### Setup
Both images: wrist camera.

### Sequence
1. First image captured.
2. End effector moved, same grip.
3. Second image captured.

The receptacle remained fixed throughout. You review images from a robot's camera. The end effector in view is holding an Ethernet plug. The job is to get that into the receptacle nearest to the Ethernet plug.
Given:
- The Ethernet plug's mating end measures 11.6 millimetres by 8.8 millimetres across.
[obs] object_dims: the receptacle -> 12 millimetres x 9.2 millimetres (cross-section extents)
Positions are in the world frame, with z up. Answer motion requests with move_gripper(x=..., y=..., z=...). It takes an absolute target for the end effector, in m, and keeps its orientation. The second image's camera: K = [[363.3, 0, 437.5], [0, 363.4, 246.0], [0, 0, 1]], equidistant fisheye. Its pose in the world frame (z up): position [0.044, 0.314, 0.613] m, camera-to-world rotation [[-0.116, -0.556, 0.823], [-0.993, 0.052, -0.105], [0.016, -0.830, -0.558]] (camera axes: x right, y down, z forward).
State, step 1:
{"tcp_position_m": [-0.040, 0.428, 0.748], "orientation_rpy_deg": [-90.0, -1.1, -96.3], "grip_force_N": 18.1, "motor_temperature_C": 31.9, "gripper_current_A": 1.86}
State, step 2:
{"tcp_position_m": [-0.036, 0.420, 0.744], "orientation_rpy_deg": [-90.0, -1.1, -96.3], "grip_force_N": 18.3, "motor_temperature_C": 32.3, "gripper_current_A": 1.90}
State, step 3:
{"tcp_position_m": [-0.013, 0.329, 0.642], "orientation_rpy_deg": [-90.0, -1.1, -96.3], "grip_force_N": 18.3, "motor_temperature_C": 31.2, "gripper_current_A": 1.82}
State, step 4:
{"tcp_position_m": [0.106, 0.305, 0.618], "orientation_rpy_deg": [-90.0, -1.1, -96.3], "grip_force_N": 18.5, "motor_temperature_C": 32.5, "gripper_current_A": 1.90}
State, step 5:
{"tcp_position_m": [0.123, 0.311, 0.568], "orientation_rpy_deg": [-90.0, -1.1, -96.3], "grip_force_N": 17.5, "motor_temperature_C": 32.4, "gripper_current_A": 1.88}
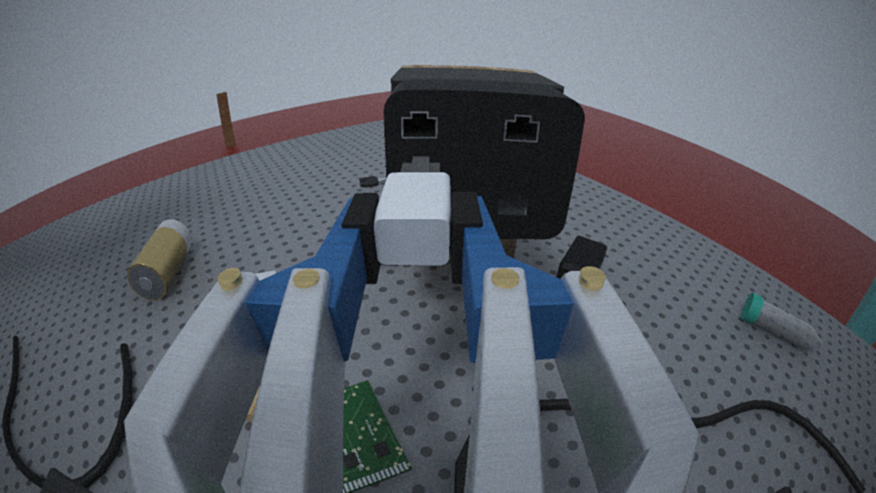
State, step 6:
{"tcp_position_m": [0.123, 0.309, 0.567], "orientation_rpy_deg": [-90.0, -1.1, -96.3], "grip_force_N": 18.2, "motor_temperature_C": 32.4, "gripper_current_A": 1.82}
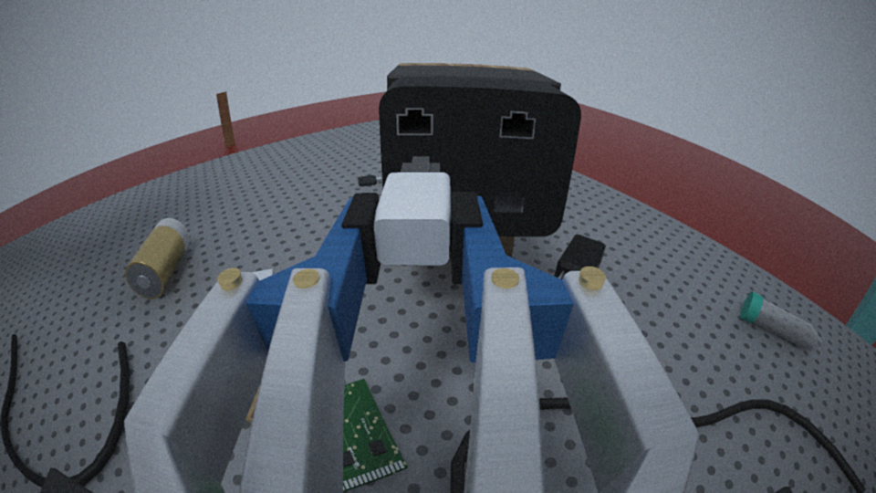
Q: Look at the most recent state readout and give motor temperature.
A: 32.4 C
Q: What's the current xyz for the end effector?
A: [0.123, 0.309, 0.567]
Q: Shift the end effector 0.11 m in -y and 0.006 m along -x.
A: move_gripper(x=0.117, y=0.199, z=0.567)
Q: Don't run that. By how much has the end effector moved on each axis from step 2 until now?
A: [0.159, -0.111, -0.177]
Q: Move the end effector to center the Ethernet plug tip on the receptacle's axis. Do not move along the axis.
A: move_gripper(x=0.123, y=0.312, z=0.577)
